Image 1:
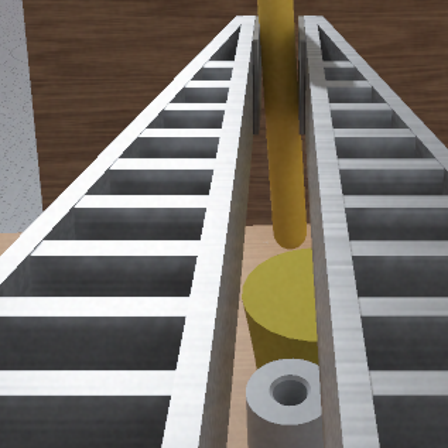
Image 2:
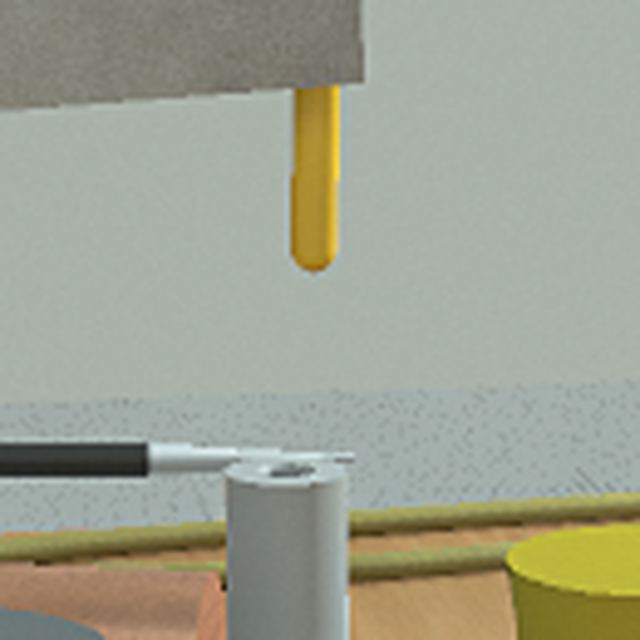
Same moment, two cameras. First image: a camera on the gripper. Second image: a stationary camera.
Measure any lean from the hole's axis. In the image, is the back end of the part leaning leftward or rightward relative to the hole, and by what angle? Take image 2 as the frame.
Rightward, 2°

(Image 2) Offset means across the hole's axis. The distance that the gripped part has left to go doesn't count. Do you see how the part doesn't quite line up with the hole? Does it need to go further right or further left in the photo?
It needs to go further left.

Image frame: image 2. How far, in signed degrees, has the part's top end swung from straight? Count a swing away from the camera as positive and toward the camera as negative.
+2°

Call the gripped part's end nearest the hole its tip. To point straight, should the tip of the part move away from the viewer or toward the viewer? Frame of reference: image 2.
away

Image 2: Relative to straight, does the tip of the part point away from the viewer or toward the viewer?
toward
